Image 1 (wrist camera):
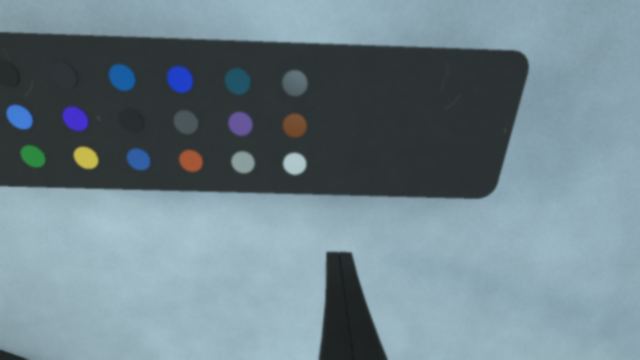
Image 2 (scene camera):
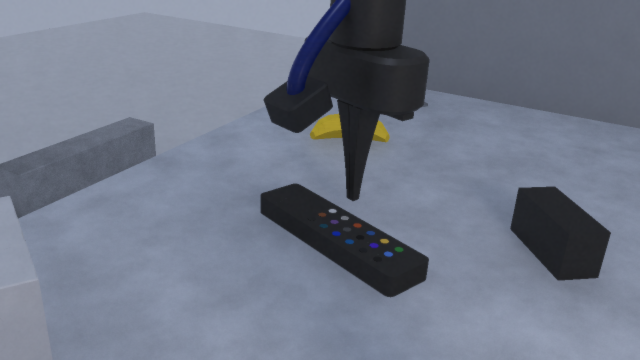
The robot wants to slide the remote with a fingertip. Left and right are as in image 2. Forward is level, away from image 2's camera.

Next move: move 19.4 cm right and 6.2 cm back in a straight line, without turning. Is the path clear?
No.
